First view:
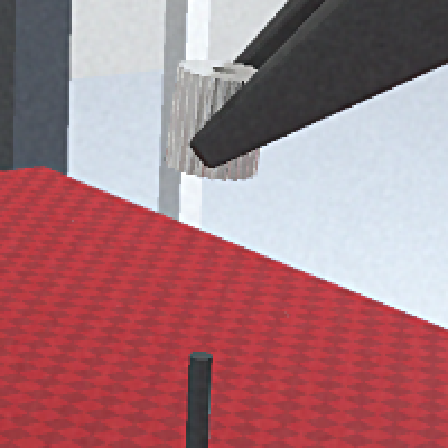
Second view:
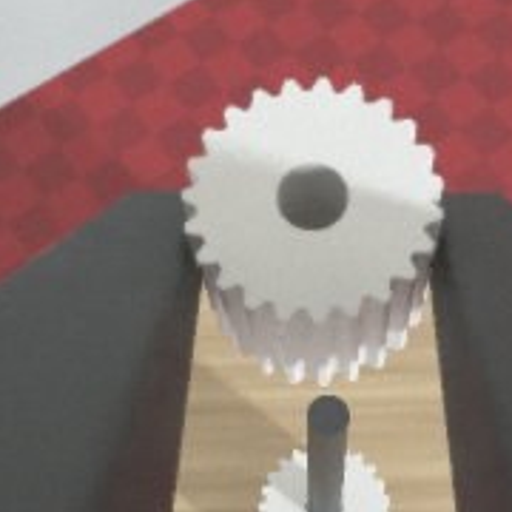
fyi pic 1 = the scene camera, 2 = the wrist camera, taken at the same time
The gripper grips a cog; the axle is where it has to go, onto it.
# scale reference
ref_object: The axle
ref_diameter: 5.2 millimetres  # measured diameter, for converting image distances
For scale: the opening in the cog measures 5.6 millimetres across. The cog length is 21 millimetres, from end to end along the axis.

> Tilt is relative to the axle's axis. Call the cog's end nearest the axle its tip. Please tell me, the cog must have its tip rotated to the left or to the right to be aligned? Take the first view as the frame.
To the right.
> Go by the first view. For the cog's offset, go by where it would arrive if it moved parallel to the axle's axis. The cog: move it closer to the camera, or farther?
Farther
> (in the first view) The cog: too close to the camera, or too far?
Too close
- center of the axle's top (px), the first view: (200, 355)
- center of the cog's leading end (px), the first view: (210, 167)
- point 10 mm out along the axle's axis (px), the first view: (202, 312)
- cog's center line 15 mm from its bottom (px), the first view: (220, 99)
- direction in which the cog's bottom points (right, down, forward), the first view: [-0.12, 0.96, 0.25]
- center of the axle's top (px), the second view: (328, 415)
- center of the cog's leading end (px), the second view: (317, 279)
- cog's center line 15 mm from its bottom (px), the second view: (314, 224)
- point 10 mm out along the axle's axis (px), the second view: (329, 389)
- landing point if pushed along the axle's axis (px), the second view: (315, 417)
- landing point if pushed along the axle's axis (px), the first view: (202, 357)
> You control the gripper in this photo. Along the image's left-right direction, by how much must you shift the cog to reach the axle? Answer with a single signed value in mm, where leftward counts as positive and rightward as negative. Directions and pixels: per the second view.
-1.5 mm
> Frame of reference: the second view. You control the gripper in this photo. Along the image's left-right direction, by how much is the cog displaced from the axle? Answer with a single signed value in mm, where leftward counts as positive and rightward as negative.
+1.5 mm
